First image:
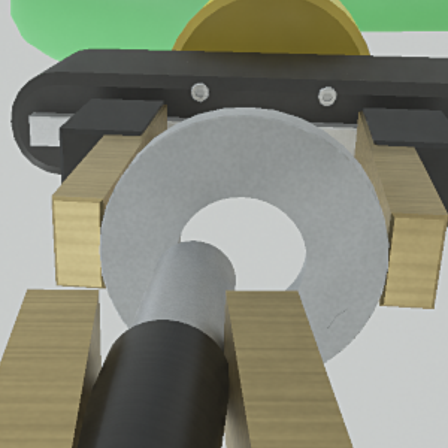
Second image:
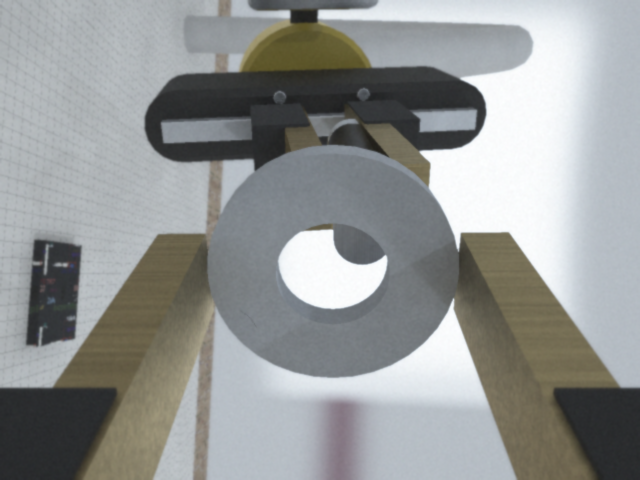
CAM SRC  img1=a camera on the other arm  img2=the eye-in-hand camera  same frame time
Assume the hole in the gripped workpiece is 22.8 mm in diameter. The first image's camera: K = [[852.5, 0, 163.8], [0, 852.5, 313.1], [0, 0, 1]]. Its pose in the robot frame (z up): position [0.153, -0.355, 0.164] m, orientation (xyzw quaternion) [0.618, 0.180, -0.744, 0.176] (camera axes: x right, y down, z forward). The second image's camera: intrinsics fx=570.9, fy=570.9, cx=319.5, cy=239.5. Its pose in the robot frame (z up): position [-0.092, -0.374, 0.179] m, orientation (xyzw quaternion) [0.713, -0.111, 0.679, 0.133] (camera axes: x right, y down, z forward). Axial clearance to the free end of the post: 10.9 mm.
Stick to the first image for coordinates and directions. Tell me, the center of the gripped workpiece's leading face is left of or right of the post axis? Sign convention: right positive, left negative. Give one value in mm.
6.9
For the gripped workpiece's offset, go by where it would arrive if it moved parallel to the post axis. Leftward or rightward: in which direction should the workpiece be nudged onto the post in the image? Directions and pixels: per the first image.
Leftward
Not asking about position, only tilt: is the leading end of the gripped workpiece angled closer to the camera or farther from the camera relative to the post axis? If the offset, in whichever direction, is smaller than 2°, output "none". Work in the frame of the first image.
none
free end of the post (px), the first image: (194, 279)
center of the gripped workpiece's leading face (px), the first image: (240, 260)
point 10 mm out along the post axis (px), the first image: (200, 257)
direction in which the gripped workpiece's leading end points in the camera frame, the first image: [-0.14, 0.42, -0.90]
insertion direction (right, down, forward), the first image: [-0.14, 0.42, -0.90]
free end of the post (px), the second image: (362, 238)
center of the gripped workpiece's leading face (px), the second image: (332, 261)
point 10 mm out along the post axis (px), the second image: (365, 257)
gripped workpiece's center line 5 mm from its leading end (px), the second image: (332, 272)
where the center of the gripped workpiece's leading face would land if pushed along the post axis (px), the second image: (332, 240)
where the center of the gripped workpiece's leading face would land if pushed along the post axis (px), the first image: (236, 284)
